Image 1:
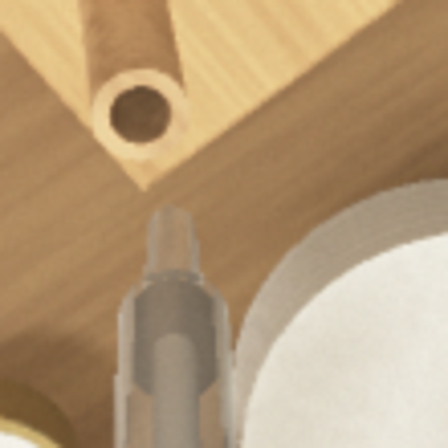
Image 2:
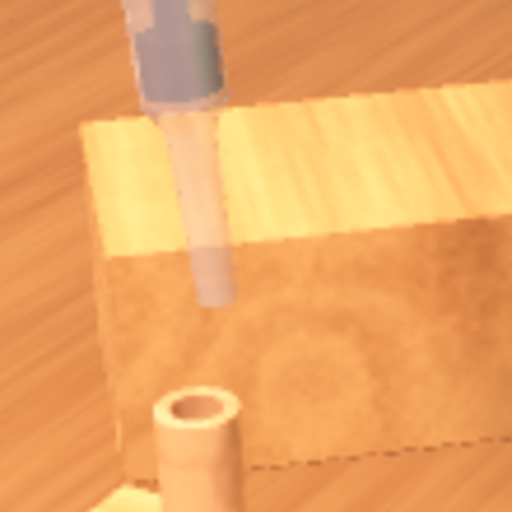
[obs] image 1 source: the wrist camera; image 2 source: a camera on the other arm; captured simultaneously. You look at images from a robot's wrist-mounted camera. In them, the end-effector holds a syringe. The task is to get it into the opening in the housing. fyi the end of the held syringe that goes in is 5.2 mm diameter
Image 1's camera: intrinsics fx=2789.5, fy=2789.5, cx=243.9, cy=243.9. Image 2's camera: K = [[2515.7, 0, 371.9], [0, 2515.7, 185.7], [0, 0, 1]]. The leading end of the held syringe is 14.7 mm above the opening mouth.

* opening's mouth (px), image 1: (140, 115)
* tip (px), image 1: (171, 227)
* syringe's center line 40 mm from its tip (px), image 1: (175, 410)
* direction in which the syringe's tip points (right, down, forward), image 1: [-0.03, -0.35, 0.93]
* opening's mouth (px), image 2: (196, 407)
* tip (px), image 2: (218, 299)
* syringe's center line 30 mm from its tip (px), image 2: (173, 23)
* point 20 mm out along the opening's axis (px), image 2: (184, 239)
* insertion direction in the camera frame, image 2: [0.04, 0.91, 0.40]
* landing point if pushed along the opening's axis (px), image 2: (227, 423)
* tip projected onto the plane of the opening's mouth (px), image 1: (160, 160)
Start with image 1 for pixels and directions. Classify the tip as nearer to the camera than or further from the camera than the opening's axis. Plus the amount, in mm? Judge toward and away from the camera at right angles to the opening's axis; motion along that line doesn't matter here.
further, 5 mm
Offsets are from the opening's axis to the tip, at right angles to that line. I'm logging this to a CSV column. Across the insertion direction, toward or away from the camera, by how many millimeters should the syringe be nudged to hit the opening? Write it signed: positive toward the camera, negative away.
5
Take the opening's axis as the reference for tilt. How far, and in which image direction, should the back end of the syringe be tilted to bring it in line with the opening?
3° to the right
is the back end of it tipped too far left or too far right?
left
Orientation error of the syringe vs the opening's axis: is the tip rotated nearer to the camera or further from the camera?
further
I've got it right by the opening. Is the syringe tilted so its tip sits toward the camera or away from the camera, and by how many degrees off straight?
Tip away from the camera, 6°
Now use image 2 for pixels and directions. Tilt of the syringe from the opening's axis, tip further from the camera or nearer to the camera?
nearer
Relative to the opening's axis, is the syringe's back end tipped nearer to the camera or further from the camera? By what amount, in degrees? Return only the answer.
further, 4°
